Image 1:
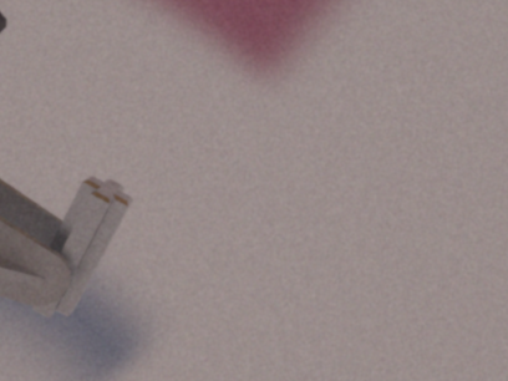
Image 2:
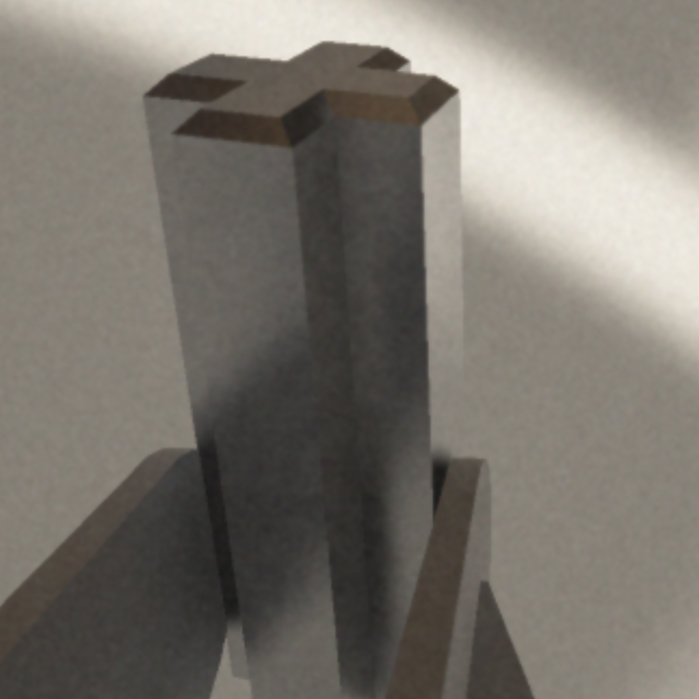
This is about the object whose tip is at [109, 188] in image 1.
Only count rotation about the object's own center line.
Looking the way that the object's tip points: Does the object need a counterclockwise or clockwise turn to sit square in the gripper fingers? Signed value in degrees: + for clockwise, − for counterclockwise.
11

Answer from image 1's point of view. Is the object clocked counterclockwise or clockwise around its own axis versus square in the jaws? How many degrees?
11 degrees clockwise

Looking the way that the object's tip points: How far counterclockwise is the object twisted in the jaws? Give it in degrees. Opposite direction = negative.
11

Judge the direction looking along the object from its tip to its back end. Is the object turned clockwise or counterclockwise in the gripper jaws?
Clockwise
